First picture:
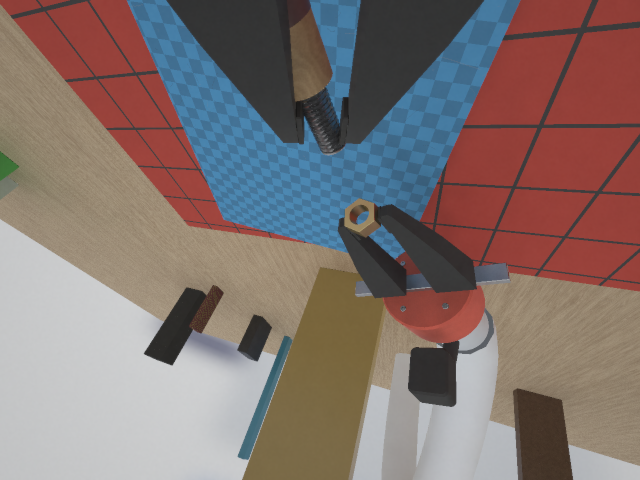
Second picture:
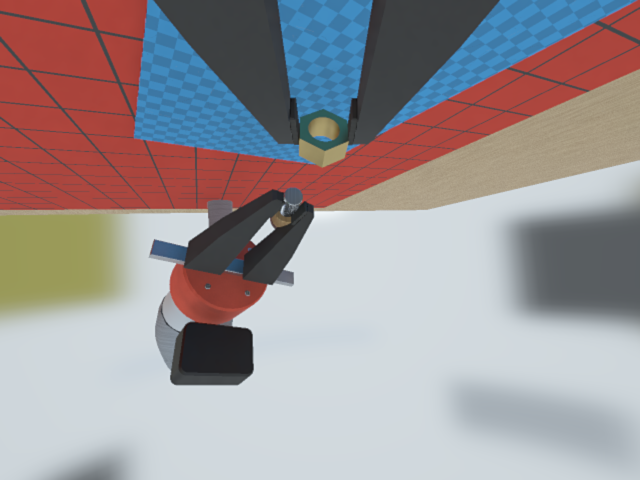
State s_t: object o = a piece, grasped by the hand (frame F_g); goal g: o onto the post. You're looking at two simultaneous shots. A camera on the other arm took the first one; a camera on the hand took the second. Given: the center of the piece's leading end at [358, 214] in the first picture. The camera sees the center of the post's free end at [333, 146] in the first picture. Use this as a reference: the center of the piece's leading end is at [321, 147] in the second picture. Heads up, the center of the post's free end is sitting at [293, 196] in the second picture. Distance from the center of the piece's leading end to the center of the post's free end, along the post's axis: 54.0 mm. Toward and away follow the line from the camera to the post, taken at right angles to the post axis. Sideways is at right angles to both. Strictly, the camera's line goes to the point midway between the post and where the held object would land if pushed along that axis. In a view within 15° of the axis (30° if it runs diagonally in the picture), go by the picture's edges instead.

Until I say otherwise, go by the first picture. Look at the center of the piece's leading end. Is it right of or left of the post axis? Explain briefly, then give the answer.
Leading end at [358, 214], post at [333, 146]
Gap along the axis ≈ 54.0 mm
Pushed straight on, it lands at [327, 142]
Its miss has a component of 4.0 px left
Scale that way ≈ 2.32 px/mm
Offset = 4.0 / 2.32 = 1.7 mm
Answer: left
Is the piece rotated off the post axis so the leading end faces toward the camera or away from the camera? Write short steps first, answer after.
Leading end at [358, 214]
10 mm back along its center line: [365, 220]
If it were straight, that would be at [363, 224]
The difference has a component of 1.9 px away from the camera
At about 1.27 px/mm, that's 1.9 / 1.27 = 1.5 mm
Its tail end leans asin(1.5 / 10) = 9° that way, so its leading end points toward the camera
Answer: toward
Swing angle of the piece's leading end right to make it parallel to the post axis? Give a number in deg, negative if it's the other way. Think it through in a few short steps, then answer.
Leading end at [358, 214]
10 mm back along its center line: [365, 220]
If it were straight, that would be at [363, 224]
The difference has a component of 3.6 px right
At about 1.65 px/mm, that's 3.6 / 1.65 = 2.2 mm
Its tail end leans asin(2.2 / 10) = 13° that way, so its leading end points left
Answer: +13
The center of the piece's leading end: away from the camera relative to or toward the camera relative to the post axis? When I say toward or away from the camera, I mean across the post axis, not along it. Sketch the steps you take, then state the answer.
The first picture: leading end at [358, 214], post at [333, 146]
The second picture: leading end at [321, 147], post at [293, 196]
Let g be the gap along the axis, d the offset away from the first picture's camera, and s the offset to the right in the first picture
s ≈ -1.7 mm
In the first picture it looks 41.2 mm out along the axis: 0.81 g - 0.58 d = 41.2
In the second picture it looks 24.1 mm out along the axis: 0.36 g + 0.93 d + 0.01 s = 24.1
Solving: g = 54.4 mm, d = 4.9 mm
Answer: away
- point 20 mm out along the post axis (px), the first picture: [347, 178]
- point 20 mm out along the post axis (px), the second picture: [299, 183]
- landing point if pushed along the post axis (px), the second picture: [299, 190]
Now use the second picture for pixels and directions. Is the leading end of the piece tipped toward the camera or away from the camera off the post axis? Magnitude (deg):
toward, 9°
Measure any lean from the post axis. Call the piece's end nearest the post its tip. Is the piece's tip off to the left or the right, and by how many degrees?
The right, 13°
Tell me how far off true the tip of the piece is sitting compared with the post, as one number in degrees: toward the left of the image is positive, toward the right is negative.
-13°
